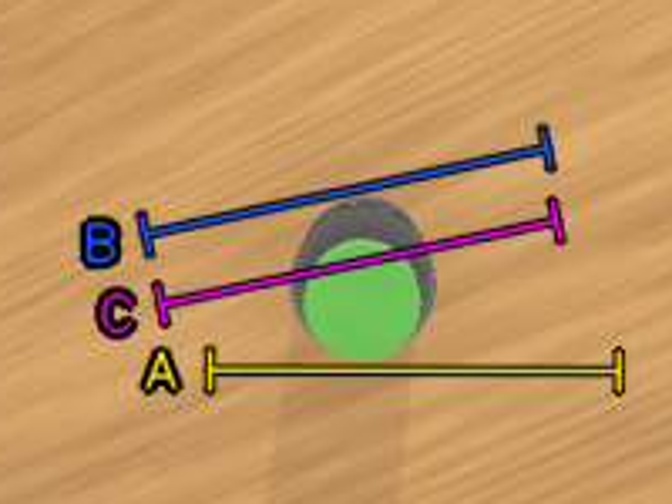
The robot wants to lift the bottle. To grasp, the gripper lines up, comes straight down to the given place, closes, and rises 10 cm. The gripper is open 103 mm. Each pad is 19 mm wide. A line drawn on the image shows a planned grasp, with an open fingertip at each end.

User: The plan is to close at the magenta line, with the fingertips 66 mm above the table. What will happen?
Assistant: It's held firmly, and lifts cleanly.
